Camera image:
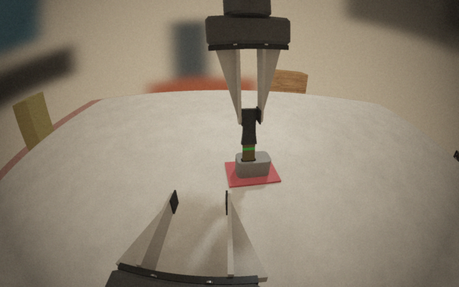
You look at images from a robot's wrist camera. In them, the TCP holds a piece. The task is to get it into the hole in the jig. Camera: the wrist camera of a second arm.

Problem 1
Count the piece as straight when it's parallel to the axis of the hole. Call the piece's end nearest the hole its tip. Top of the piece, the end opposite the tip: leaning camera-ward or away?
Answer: Away
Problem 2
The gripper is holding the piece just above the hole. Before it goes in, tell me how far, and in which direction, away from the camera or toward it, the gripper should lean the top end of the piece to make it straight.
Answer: 9.1 degrees, toward the camera
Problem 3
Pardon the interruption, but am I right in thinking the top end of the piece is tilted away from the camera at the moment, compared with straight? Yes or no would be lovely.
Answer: Yes
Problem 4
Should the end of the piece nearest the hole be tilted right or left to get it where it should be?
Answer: left
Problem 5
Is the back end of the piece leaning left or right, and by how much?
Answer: Left, 3.3°
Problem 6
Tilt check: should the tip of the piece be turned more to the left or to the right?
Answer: left
